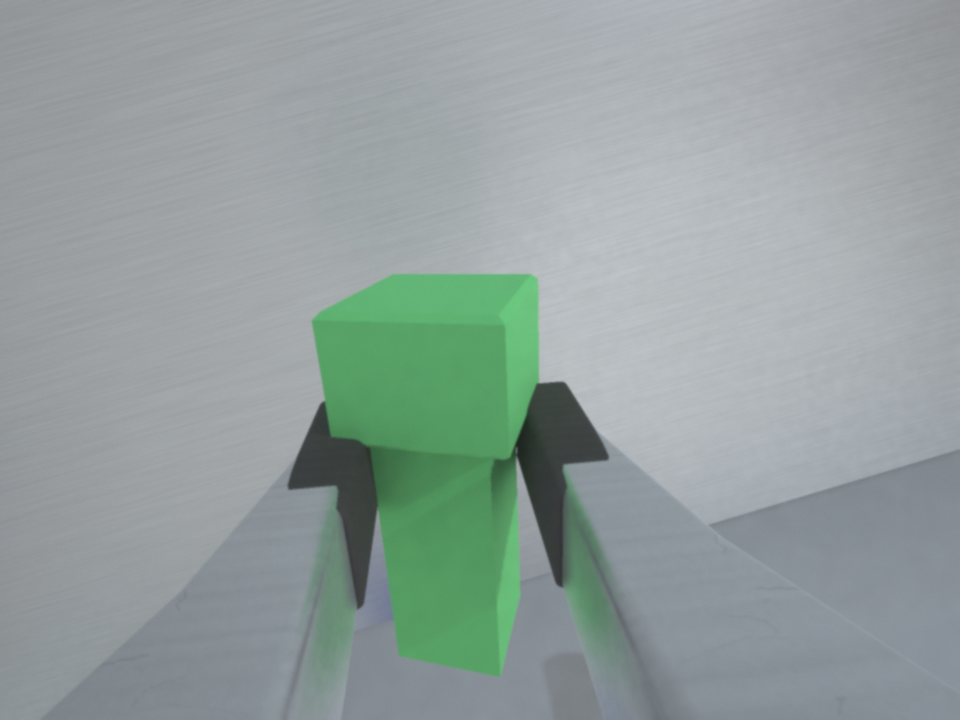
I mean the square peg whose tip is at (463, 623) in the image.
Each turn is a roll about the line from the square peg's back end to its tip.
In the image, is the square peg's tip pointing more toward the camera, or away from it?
Away

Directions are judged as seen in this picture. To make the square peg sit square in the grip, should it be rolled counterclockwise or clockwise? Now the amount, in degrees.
Counterclockwise, 20°

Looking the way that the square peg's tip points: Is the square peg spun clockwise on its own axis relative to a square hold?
Yes
